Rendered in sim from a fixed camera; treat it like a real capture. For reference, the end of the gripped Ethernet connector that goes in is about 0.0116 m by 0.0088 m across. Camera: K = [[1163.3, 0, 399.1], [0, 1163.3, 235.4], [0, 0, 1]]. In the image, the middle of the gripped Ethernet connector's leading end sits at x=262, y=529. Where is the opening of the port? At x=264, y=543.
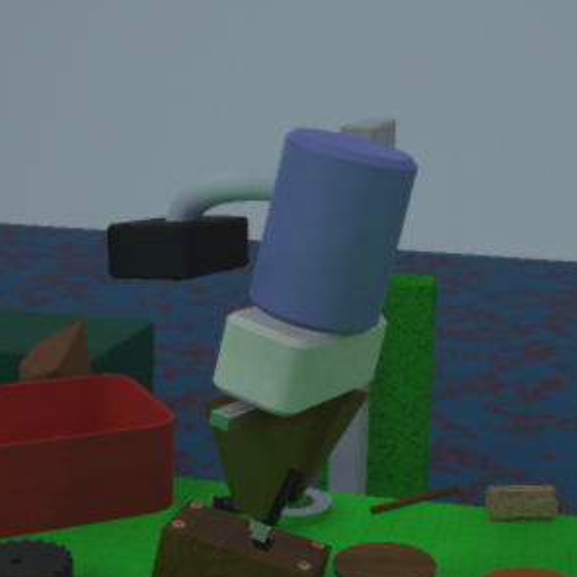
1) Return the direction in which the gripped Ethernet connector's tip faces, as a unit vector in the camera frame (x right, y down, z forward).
[-0.25, 0.70, 0.67]
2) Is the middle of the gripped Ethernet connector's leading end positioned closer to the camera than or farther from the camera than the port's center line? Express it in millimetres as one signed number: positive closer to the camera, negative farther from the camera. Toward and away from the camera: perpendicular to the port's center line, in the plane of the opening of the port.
-0.2
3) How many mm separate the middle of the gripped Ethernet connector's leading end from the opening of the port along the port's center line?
6.2 mm
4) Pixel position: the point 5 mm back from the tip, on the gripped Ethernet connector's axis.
x=264, y=523
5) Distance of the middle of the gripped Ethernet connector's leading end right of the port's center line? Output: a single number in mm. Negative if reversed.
-2.4
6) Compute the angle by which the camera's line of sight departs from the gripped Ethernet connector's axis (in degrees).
32°
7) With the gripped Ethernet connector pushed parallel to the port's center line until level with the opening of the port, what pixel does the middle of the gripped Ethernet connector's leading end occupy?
x=259, y=542
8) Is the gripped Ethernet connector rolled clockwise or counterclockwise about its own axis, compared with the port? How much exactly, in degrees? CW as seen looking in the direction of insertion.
Hard to tell from this view: probably between 27° clockwise and 8° counterclockwise. A closer look or another angle would help.
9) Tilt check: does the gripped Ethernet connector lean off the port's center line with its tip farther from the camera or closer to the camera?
farther
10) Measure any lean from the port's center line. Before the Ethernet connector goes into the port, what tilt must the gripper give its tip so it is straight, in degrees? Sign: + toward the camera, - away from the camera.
+31°
